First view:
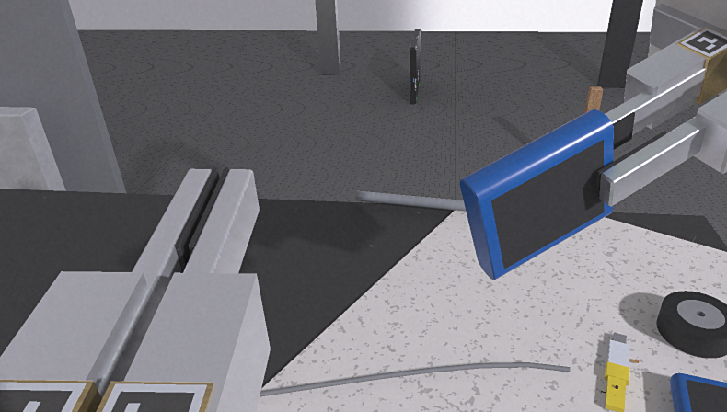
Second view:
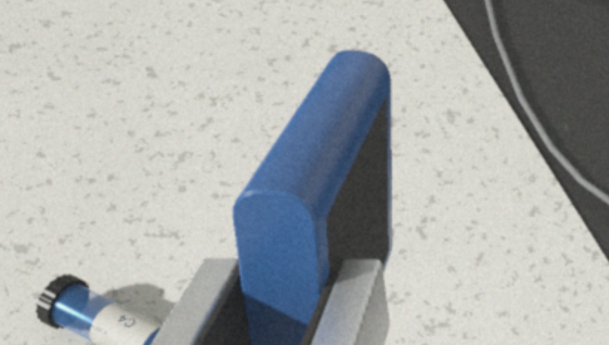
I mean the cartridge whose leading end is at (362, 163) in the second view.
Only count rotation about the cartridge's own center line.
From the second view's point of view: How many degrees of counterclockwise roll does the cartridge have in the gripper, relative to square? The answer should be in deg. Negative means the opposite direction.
-5.8
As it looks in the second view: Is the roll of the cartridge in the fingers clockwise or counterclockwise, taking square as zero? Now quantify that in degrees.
clockwise, 5.8°
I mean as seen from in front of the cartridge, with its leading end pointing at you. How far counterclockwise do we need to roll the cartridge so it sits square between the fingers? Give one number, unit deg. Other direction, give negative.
-5.8
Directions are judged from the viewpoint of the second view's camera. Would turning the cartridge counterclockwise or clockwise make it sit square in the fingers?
counterclockwise
